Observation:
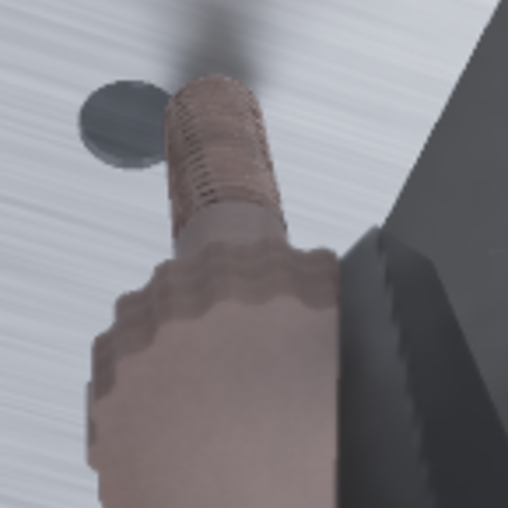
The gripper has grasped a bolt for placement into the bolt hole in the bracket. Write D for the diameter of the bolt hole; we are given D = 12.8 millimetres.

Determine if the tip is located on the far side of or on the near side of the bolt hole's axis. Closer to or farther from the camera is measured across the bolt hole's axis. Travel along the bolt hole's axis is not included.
Near side
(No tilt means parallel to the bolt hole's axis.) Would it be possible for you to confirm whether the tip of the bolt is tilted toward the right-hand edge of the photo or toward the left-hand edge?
It is tilted toward the left-hand edge.
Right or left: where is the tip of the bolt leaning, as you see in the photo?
left
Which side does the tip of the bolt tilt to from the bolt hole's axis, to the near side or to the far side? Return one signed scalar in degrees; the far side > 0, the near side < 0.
6
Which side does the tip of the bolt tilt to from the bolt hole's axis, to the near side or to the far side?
Far side
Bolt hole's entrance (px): (131, 125)
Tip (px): (212, 118)
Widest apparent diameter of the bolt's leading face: 97 px
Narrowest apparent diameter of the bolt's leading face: 85 px
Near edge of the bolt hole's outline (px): (133, 79)
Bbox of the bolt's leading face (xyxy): [164, 74, 260, 160]
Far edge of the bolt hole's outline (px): (129, 169)
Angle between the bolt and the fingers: 8 deg
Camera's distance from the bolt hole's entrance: 18.0 cm
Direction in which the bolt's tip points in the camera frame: [-0.10, -0.39, 0.92]
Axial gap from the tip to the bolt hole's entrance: 0.8 mm
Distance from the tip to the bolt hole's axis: 9.8 mm
